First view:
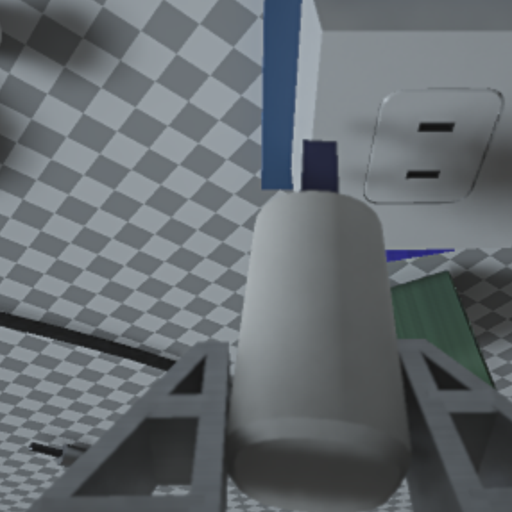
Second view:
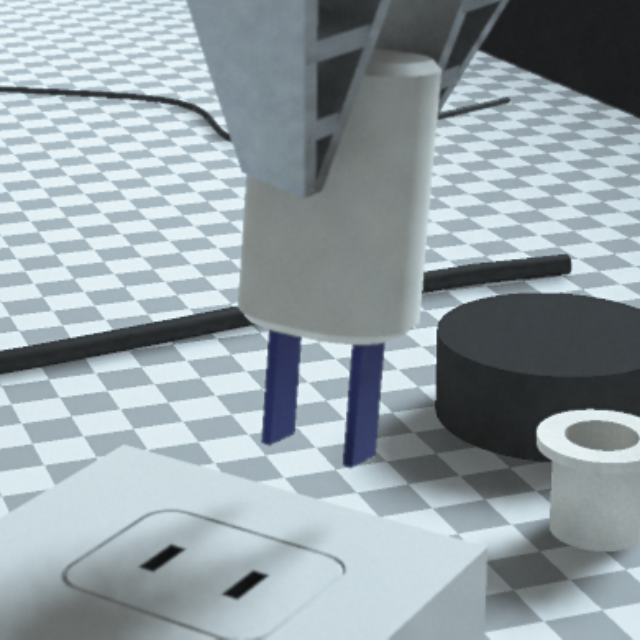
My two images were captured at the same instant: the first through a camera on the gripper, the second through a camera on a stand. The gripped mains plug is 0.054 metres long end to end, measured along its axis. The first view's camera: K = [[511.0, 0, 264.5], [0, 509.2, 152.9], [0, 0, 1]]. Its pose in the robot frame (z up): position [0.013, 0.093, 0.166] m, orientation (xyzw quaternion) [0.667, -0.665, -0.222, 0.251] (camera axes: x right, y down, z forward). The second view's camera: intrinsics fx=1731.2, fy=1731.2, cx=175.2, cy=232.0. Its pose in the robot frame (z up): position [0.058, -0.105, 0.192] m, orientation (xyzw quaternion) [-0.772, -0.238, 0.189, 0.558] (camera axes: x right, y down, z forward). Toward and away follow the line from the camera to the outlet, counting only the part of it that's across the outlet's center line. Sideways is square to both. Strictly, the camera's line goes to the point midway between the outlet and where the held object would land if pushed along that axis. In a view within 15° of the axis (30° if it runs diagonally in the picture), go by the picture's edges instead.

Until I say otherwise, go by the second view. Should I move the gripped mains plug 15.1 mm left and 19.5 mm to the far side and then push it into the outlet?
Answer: No. That move goes the wrong way. Tilt the gripped mains plug's back end 4° left and 6° to the near side, pivoting on its tip. Move the gripped mains plug 15.1 mm left and 19.5 mm to the near side. Then guide it straight in.
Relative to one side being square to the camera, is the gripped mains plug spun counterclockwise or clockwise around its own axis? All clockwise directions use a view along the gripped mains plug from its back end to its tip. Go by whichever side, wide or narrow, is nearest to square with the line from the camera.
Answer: Clockwise
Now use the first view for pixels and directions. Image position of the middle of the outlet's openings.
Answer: [429, 151]
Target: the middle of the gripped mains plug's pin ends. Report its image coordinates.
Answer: [316, 168]
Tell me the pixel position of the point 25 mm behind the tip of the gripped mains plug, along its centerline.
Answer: [316, 271]
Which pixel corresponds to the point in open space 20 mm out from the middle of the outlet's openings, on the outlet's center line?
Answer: [461, 221]
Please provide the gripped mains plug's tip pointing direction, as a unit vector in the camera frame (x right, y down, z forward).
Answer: [0.09, -0.62, 0.78]
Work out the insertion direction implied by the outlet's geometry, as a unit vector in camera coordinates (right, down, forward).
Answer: [-0.04, -0.63, 0.77]
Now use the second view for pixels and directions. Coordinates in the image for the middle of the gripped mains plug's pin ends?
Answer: [317, 451]
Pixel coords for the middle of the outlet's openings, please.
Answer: [203, 571]
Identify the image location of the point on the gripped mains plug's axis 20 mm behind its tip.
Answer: [328, 308]
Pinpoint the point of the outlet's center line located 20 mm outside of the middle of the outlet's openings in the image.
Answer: [200, 425]
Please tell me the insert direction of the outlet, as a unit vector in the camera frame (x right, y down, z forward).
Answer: [0.03, 0.95, 0.31]
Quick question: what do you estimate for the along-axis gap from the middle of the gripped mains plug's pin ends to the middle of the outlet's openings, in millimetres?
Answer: 7.3
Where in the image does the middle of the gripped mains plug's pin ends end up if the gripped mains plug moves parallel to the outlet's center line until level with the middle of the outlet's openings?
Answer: [317, 500]
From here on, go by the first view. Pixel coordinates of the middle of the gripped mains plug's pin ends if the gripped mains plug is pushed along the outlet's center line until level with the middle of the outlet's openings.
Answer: [312, 145]
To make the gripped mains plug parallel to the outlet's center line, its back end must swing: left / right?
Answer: Right
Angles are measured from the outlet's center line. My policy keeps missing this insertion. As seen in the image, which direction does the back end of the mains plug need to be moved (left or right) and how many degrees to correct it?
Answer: Right, 6 degrees
